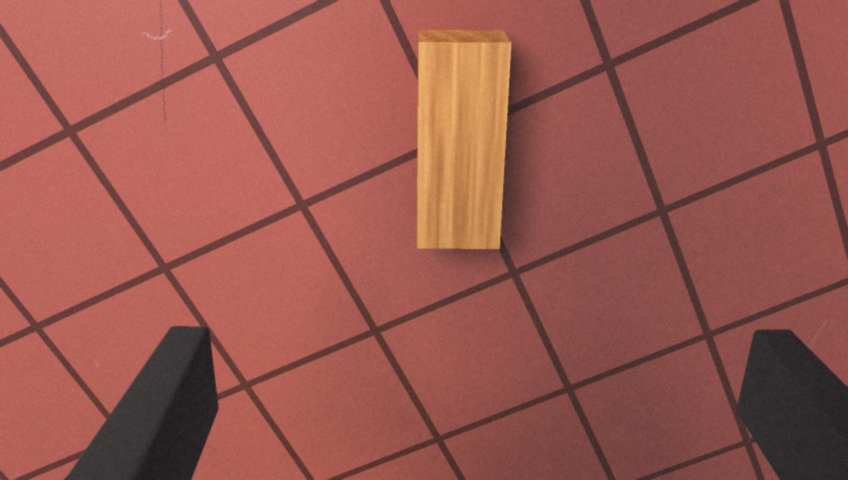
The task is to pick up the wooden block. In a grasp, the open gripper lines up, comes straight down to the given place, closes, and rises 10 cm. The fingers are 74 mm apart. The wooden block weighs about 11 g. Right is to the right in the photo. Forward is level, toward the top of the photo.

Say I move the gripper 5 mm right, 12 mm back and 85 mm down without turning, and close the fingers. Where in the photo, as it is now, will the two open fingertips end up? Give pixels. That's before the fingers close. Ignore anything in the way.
[321, 216] and [619, 218]

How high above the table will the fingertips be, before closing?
20 mm

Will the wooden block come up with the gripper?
No

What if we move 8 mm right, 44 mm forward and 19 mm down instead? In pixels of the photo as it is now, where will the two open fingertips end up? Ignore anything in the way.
[270, 24] and [801, 31]

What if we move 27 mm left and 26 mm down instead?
[92, 285] and [529, 288]

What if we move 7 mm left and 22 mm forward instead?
[142, 226] and [723, 231]

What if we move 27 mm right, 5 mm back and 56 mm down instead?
[411, 237] and [760, 240]
